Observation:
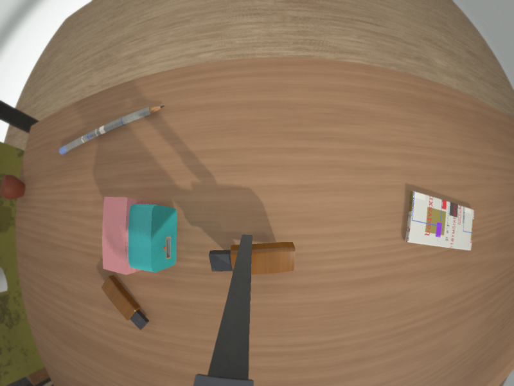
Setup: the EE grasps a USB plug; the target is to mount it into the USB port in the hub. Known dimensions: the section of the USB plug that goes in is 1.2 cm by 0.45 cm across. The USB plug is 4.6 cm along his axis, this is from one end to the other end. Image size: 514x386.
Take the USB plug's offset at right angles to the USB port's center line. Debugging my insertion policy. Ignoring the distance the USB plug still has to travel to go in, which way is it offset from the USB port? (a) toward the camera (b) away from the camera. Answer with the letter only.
a
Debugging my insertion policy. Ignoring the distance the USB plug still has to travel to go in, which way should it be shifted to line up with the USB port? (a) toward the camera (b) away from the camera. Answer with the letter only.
b
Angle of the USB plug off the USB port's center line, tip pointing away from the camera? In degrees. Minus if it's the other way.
-5
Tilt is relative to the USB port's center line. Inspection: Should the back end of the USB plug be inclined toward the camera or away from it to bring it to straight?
The back end should be inclined 5° toward the camera.
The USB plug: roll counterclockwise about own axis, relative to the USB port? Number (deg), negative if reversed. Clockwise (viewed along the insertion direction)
27
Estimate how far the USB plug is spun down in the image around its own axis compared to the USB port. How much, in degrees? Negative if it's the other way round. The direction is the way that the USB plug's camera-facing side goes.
27
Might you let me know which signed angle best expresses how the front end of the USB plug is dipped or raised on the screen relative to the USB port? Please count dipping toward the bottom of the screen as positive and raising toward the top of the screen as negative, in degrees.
+5°
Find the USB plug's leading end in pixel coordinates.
[210, 261]
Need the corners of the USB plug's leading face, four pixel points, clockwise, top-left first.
[209, 250], [212, 266], [211, 271], [208, 254]
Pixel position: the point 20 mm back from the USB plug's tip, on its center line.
[246, 259]
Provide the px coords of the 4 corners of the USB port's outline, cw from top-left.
[166, 237], [170, 237], [170, 257], [166, 258]
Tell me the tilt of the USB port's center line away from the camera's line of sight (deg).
62
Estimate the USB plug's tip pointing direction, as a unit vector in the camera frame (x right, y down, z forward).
[-1.00, 0.05, -0.05]
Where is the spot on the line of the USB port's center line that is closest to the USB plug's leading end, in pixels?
[212, 251]
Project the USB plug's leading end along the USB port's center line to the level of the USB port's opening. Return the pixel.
[165, 256]
